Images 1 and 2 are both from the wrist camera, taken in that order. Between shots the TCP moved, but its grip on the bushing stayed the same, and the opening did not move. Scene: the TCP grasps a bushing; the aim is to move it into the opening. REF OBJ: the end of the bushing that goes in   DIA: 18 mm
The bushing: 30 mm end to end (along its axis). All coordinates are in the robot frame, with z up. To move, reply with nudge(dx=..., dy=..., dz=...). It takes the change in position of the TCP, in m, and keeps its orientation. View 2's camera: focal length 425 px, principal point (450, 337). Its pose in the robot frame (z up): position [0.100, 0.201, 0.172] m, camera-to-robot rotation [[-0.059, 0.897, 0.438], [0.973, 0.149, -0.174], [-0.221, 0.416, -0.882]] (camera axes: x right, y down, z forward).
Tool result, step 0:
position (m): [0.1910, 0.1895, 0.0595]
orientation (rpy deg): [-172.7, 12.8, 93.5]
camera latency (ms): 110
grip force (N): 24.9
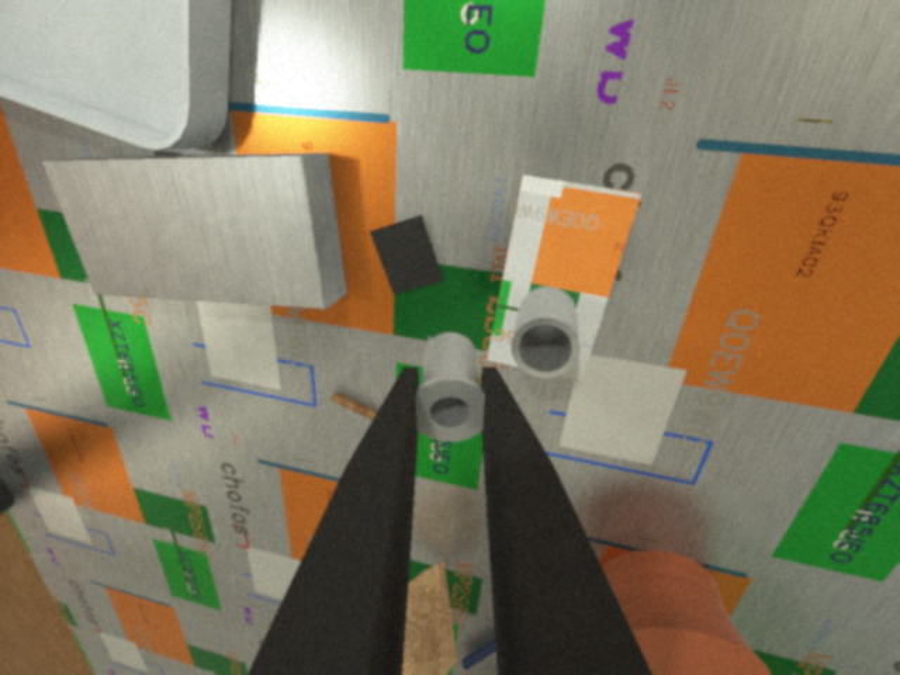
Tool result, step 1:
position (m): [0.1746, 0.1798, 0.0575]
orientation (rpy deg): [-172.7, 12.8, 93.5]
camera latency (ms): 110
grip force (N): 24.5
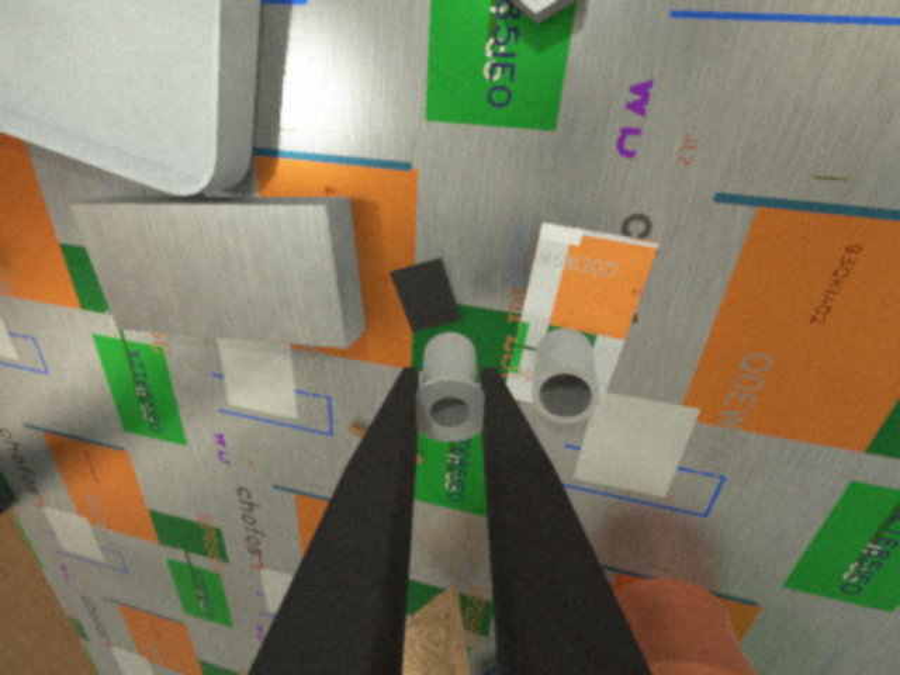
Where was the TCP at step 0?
[0.1910, 0.1895, 0.0595]
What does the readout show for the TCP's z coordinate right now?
0.0575
